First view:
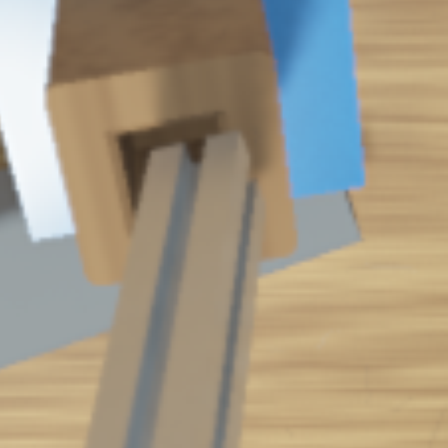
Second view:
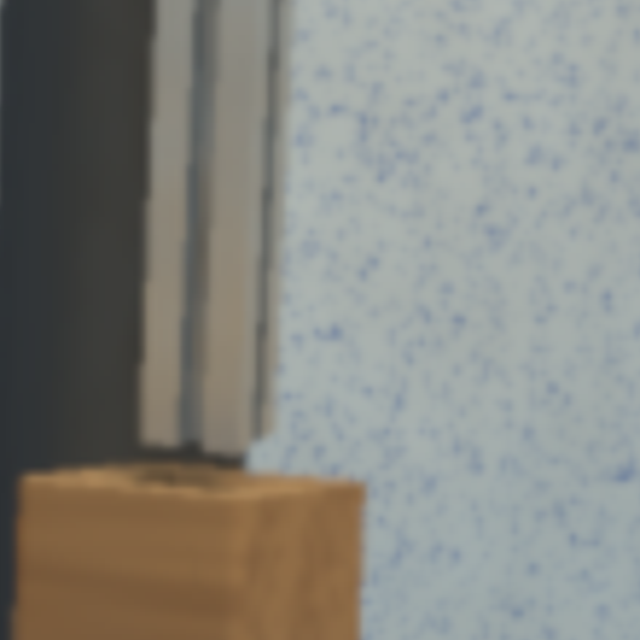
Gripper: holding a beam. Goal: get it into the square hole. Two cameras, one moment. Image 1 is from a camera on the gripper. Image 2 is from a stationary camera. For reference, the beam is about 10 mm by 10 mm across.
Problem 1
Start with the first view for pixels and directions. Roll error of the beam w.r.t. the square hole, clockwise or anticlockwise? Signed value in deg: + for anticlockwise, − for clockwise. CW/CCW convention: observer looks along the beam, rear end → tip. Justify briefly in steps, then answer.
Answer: Across its tip, its midline runs from [166, 188] to [253, 169]
Matched to the square hole, that would run from [164, 182] to [255, 175]
So it's rolled about 9° anticlockwise
Answer: 9
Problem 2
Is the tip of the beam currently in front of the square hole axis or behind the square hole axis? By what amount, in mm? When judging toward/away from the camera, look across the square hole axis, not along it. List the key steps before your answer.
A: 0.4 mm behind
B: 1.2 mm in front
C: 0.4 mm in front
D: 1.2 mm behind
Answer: The first view: tip at [209, 179], square hole at [175, 175]
The second view: tip at [208, 436], square hole at [195, 480]
Let g be the gap along the axis, d the offset away from the first view's camera, and s the offset to the right in the first view
s ≈ 3.7 mm
In the first view it looks 0.6 mm out along the axis: 0.45 g + 0.89 d - 0.02 s = 0.6
In the second view it looks 4.3 mm out along the axis: 1.0 g - 0.05 d + 0.08 s = 4.3
Solving: g = 3.9 mm, d = -1.2 mm
Answer: B
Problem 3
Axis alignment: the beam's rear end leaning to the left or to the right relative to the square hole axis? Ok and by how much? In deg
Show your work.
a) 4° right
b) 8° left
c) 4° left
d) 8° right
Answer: Tip at [209, 179]
30 mm back along its center line: [179, 362]
If it were straight, that would be at [224, 332]
The difference has a component of 47.4 px to the left
At about 10.85 px/mm, that's 47.4 / 10.85 = 4.4 mm
Its rear end leans asin(4.4 / 30) = 8° that way, so its tip points to the right
Answer: b
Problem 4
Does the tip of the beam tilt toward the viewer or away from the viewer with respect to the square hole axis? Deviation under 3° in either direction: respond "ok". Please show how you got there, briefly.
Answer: If it were straight, the beam would be seen about 27° from end-on
It's seen about 34° from end-on
Its rear end leans 34 - 27 = 7° away from the viewer, so its tip points toward the viewer
Answer: toward
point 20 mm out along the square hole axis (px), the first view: [180, 268]
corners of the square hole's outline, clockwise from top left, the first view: [116, 137], [217, 120], [232, 212], [135, 227]
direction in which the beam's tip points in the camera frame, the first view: [0.10, -0.71, 0.69]
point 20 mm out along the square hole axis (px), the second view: [202, 270]
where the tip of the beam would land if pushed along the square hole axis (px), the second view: [207, 477]
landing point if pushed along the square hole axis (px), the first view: [208, 162]
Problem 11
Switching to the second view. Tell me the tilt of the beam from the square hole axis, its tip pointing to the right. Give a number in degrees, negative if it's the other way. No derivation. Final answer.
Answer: 0
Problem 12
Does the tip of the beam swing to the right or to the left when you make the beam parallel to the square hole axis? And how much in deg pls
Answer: 0°
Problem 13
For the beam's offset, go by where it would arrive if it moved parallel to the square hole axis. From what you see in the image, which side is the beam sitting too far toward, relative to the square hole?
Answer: The right
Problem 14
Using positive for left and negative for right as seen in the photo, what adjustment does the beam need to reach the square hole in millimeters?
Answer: +1.1 mm
